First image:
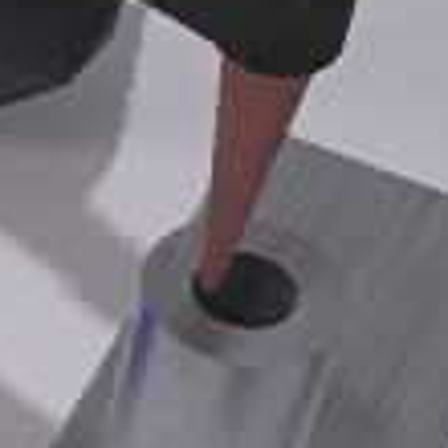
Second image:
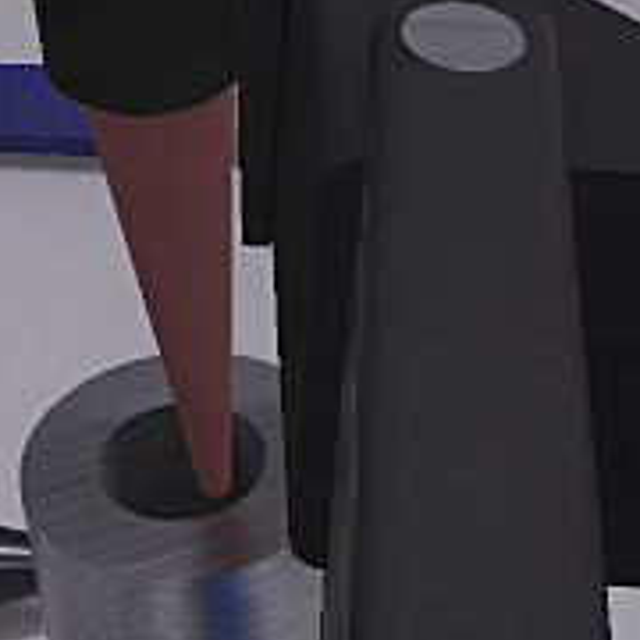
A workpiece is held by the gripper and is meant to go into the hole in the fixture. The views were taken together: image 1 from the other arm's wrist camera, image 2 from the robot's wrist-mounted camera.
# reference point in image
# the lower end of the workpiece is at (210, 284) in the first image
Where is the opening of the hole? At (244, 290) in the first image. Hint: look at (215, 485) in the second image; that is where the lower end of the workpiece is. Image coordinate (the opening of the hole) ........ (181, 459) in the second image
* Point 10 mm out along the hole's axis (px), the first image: (264, 217)
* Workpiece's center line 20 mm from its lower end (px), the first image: (249, 134)
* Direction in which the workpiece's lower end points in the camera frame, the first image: [-0.03, 0.60, 0.80]
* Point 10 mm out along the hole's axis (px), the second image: (162, 335)
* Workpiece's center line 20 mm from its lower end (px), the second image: (178, 227)
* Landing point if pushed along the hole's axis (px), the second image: (216, 487)
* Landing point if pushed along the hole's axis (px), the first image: (209, 285)

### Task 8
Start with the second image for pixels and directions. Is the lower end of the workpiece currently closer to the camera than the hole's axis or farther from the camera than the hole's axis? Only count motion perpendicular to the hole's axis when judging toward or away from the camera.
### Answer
Closer

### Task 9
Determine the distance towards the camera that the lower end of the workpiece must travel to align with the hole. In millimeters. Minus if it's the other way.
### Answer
-3

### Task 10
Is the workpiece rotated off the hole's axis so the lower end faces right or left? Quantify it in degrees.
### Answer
0°

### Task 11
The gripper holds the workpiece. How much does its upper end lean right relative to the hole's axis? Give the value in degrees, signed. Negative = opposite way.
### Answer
0

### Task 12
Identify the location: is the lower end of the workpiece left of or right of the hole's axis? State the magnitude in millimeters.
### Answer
2 mm right

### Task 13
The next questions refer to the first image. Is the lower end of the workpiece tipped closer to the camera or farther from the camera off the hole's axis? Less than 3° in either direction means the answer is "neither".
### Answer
neither

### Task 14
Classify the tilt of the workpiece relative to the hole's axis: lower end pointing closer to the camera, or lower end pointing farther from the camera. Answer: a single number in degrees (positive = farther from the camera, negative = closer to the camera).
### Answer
0
